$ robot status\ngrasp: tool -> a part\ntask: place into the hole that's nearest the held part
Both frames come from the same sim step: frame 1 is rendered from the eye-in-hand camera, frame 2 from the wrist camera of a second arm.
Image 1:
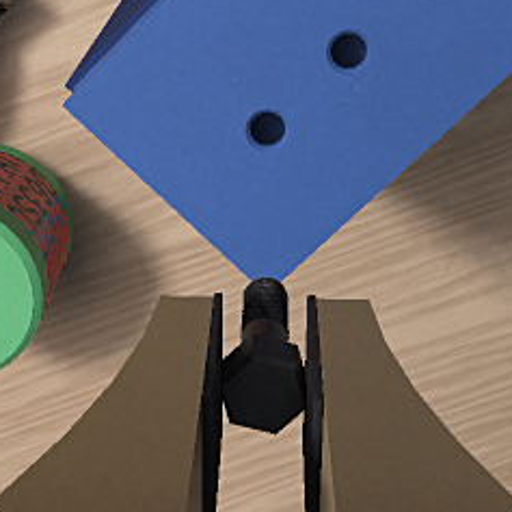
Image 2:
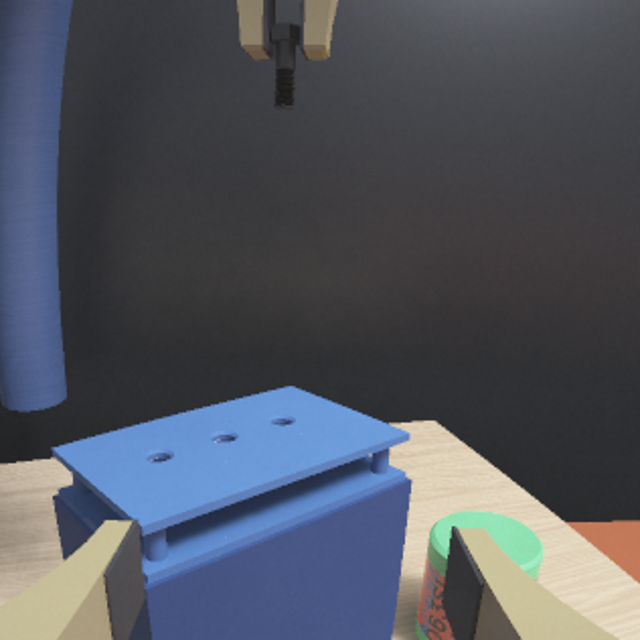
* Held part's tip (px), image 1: (265, 296)
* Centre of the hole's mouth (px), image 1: (267, 130)
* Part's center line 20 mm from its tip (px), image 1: (263, 388)
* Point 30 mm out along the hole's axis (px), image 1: (266, 185)
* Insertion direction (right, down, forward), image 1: [0.01, -0.36, 0.93]
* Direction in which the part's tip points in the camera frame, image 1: [0.01, -0.38, 0.93]
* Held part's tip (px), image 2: (284, 107)
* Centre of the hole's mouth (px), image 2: (281, 420)
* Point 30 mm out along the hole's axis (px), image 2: (283, 316)
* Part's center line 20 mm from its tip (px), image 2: (286, 32)
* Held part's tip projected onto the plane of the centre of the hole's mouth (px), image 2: (278, 428)
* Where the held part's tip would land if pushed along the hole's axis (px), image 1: (269, 96)
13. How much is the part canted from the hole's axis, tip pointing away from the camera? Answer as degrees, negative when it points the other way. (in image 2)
-1.0
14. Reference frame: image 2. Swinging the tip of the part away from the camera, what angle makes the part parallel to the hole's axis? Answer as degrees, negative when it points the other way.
1.0
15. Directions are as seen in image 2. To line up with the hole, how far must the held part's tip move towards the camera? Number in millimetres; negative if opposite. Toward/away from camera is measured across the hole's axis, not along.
-6.2
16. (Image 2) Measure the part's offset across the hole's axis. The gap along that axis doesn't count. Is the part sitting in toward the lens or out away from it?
in
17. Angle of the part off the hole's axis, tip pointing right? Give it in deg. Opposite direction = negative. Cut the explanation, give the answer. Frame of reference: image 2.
-0.1
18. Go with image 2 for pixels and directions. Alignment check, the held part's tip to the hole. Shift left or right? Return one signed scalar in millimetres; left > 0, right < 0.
-0.9
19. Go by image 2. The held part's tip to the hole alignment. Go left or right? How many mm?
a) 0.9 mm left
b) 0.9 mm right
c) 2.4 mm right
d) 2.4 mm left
b
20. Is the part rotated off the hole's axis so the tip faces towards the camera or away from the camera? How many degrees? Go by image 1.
Towards, 1.0°
